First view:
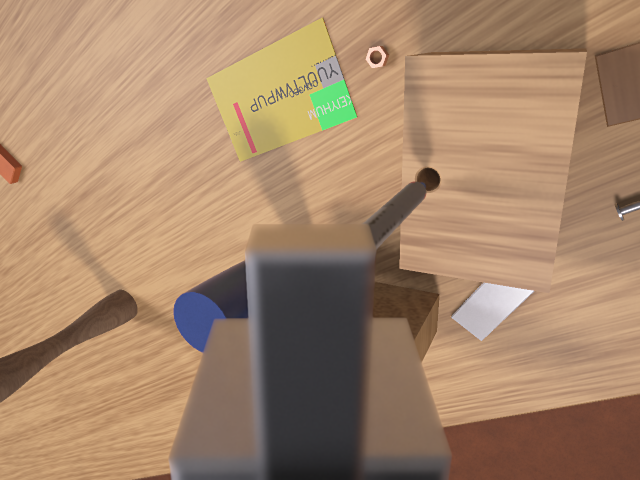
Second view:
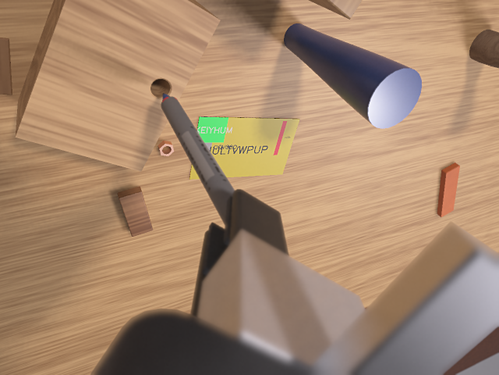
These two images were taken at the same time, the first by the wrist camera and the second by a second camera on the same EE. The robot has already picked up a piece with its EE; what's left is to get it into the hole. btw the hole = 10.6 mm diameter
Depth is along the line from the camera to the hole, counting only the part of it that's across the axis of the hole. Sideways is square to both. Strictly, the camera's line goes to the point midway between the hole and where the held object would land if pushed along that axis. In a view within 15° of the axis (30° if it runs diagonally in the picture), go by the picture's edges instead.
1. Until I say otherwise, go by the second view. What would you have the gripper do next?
It's lined up and straight, so push it straight in.
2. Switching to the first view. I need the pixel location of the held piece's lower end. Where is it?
(424, 183)
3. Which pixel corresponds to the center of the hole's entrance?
(428, 179)
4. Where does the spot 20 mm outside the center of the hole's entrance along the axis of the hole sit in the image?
(415, 191)
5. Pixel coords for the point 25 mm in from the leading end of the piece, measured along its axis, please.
(407, 200)
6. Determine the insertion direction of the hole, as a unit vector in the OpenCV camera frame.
[0.44, -0.35, 0.83]
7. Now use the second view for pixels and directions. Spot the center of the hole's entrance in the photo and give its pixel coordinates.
(160, 88)
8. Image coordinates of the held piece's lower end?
(163, 93)
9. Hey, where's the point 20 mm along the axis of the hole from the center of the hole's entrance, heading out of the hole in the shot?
(170, 104)
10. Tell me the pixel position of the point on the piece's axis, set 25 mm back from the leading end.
(175, 115)
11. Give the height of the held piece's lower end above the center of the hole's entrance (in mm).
7
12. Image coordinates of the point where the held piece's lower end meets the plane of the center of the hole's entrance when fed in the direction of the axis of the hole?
(160, 88)
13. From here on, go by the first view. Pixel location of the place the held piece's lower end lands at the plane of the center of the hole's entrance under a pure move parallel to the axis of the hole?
(428, 179)
